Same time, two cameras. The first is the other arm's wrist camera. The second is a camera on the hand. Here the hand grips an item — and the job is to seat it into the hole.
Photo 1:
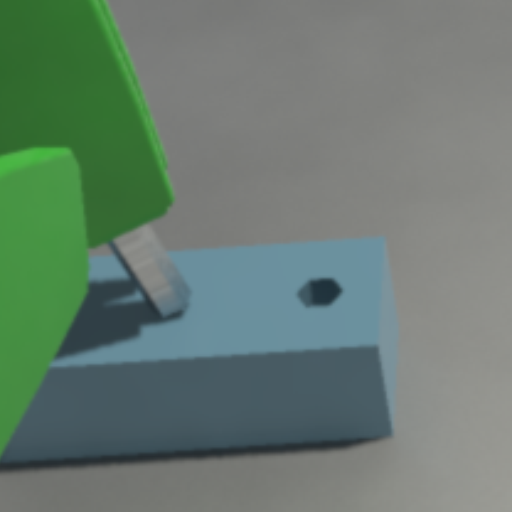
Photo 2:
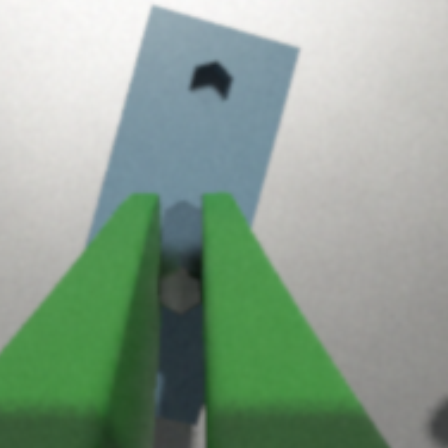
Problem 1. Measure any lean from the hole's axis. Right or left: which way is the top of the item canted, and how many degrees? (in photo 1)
Left, 14 degrees
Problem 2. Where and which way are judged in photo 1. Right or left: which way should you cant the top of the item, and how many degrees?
Right, 14 degrees
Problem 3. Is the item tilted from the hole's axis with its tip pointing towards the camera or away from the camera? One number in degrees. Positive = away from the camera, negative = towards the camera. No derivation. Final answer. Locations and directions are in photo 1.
-6
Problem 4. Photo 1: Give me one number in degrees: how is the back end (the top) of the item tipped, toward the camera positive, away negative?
-6°
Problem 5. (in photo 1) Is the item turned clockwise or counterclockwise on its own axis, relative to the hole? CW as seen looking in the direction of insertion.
Counterclockwise
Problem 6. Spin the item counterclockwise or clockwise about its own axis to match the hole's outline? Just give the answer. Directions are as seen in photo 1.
Clockwise
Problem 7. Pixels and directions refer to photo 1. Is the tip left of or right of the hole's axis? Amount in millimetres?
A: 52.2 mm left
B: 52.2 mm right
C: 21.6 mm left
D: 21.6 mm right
C
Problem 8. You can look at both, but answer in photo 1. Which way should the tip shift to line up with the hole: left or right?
Right
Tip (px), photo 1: (173, 303)
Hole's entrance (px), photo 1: (319, 292)
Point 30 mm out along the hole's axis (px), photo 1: (288, 132)
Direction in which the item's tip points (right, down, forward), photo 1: [0.32, 0.76, 0.57]
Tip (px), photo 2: (183, 218)
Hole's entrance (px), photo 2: (211, 83)
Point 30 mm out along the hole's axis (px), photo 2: (237, 59)
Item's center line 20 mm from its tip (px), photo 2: (181, 258)
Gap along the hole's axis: 0.9 mm
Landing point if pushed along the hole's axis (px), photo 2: (182, 218)
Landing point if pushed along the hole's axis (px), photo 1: (174, 308)
